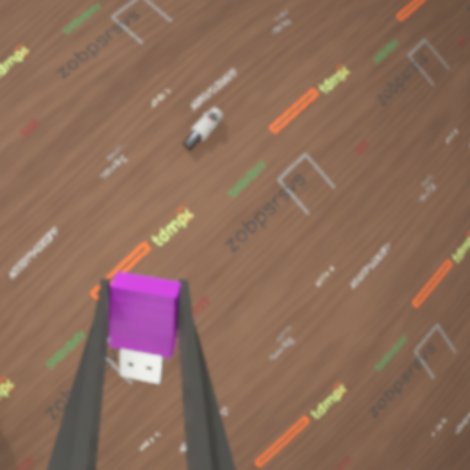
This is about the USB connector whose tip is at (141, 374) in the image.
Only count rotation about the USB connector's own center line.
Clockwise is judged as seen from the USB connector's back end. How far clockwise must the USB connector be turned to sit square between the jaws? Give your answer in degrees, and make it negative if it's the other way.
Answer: -13
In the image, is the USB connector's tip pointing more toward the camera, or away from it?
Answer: away
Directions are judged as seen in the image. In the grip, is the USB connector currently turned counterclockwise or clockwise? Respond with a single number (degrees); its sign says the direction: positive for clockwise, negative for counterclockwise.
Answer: 13
